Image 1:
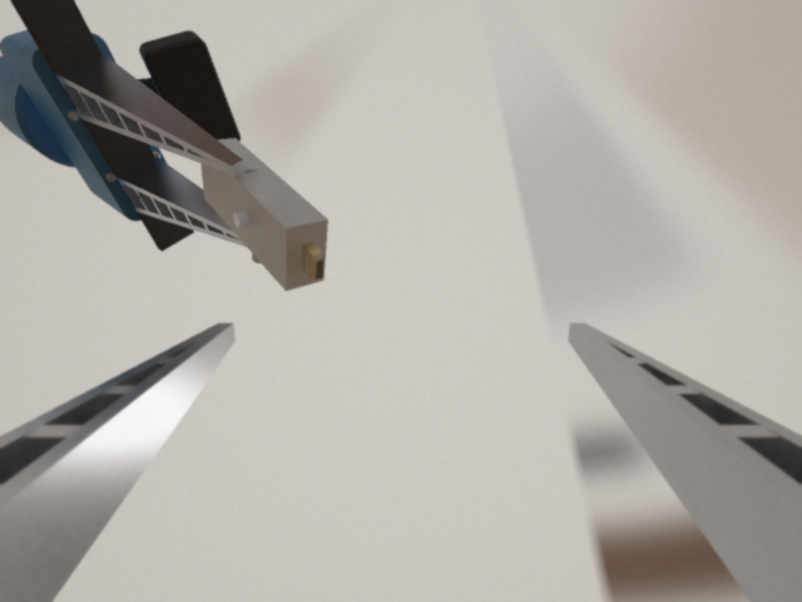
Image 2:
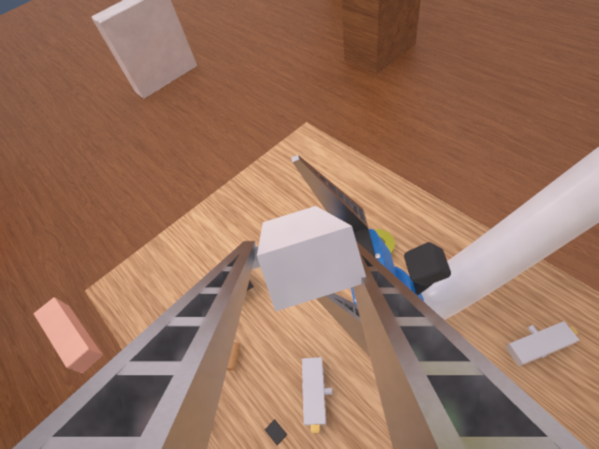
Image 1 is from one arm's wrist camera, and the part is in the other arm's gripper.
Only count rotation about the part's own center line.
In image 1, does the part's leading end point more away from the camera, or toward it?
toward
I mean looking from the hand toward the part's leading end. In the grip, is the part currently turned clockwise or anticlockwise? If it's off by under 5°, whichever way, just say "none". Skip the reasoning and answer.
anticlockwise
